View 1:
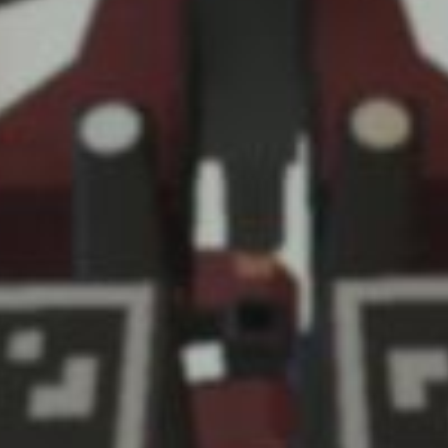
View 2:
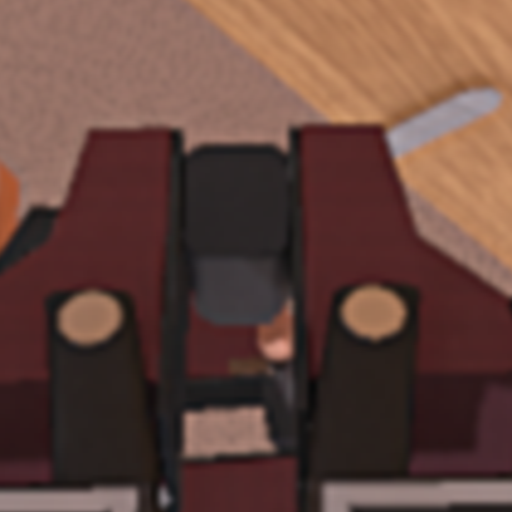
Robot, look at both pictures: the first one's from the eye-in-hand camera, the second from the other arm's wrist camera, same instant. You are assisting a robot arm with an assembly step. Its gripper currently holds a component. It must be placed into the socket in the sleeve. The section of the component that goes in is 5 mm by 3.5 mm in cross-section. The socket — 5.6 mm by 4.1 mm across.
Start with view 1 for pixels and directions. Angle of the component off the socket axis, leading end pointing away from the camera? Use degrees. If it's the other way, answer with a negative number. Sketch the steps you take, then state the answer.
If it were straight, the component would be seen about 20° from end-on
It's seen about 27° from end-on
Its back end leans 27 - 20 = 7° farther from the camera, so its leading end points closer to the camera
Answer: -7
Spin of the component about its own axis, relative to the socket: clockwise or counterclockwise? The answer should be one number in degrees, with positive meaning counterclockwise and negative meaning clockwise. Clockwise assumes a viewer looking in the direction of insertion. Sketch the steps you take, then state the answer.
Across its leading end, its midline runs from (236, 263) to (274, 264)
Matched to the socket, that would run from (236, 264) to (274, 263)
So it's rolled about 2° clockwise
Answer: -2
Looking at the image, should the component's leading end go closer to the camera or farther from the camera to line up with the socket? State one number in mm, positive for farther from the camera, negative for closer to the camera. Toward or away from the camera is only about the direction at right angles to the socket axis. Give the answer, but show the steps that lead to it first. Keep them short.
View 1: leading end at (255, 263), socket at (256, 316)
View 2: leading end at (272, 322), socket at (242, 289)
Let g be the gap along the axis, d the offset away from view 1's camera, and s the offset to the right in view 1
s ≈ 0.3 mm
In view 1 it looks 6.6 mm out along the axis: 0.31 g + 0.95 d = 6.6
In view 2 it looks 3.1 mm across the axis (right is positive): 0.99 d + 0.11 s = 3.1
Solving: g = 11.8 mm, d = 3.1 mm
Answer: -3.1
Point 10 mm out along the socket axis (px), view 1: (254, 291)
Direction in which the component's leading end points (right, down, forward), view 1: [-0.01, 0.68, 0.73]
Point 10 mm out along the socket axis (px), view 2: (244, 319)
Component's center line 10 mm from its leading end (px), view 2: (282, 347)
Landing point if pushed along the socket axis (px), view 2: (271, 287)
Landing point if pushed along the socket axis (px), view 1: (257, 294)
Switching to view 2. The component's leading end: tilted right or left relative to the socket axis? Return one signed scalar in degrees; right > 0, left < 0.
-6
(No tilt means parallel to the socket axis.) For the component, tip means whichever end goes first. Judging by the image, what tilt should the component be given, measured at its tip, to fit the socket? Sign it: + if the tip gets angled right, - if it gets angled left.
6°
